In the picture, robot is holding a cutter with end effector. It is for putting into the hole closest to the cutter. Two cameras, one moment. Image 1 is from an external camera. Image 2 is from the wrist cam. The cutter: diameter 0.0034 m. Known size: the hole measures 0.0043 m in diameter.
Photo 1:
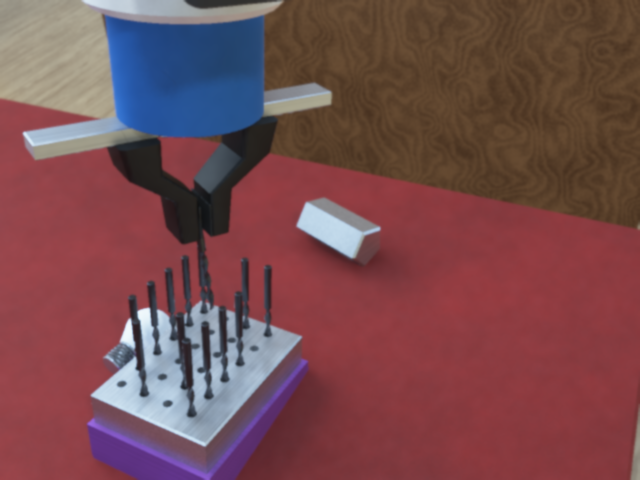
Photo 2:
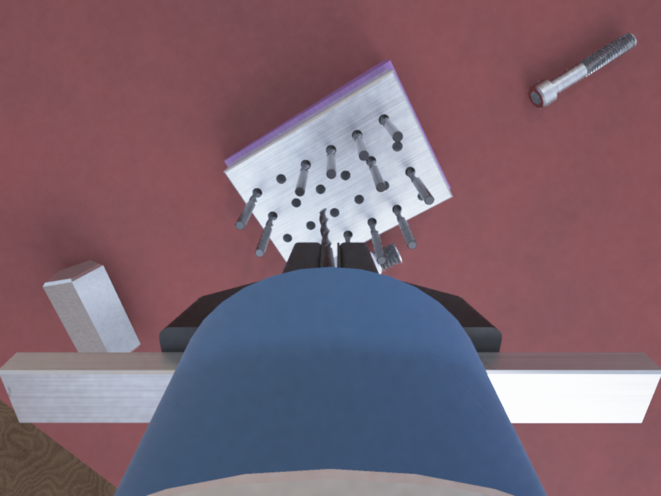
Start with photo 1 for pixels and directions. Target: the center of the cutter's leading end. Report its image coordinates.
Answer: (211, 307)

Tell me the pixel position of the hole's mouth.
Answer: (217, 354)

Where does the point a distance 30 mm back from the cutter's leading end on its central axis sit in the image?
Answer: (201, 247)

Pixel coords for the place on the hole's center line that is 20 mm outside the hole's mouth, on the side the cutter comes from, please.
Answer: (215, 319)

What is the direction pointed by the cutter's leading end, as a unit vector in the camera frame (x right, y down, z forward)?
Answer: [0.07, 0.89, 0.45]

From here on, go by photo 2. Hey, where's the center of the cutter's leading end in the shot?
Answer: (323, 211)

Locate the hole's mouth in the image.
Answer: (320, 189)

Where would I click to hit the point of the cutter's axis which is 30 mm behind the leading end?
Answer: (327, 253)

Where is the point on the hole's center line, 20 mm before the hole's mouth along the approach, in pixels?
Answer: (319, 204)

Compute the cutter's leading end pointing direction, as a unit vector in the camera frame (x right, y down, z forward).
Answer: [-0.06, -0.51, 0.86]

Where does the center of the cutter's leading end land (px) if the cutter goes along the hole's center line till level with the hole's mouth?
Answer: (324, 190)

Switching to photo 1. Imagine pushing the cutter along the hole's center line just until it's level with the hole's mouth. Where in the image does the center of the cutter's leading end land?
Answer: (214, 355)

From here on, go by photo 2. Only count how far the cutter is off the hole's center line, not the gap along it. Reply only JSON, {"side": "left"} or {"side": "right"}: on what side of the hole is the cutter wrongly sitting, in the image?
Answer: {"side": "right"}

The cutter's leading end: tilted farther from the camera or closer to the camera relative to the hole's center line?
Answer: closer

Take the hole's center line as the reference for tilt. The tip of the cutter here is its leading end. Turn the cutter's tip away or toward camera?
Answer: away

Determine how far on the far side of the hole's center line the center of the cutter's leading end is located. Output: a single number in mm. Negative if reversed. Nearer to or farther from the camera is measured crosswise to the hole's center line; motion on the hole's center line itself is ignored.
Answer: 0.3

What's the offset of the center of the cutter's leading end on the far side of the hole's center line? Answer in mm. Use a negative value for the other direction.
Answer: 0.3

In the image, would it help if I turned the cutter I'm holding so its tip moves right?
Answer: Yes
